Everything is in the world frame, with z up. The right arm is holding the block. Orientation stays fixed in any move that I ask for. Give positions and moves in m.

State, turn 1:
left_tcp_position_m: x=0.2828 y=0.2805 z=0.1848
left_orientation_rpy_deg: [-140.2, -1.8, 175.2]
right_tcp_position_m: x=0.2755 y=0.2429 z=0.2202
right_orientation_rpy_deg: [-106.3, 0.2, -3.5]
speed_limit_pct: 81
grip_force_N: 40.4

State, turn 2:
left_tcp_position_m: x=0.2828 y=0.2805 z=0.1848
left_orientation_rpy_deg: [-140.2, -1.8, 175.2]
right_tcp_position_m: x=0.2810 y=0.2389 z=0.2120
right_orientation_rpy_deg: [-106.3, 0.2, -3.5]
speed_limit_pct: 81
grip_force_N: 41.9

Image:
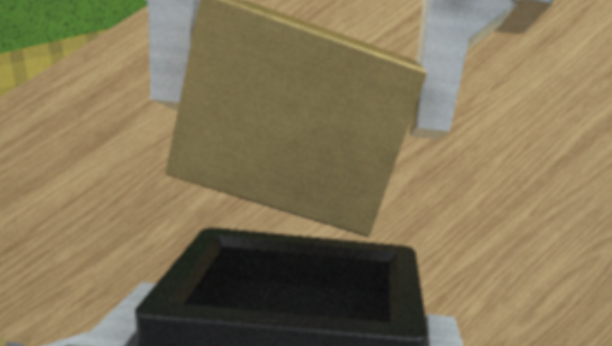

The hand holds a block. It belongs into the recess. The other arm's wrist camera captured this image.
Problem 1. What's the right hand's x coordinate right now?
0.2810 m
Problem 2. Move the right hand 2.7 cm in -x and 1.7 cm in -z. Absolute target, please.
x=0.2540 y=0.2389 z=0.1950
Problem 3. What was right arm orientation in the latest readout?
[-106.3, 0.2, -3.5]
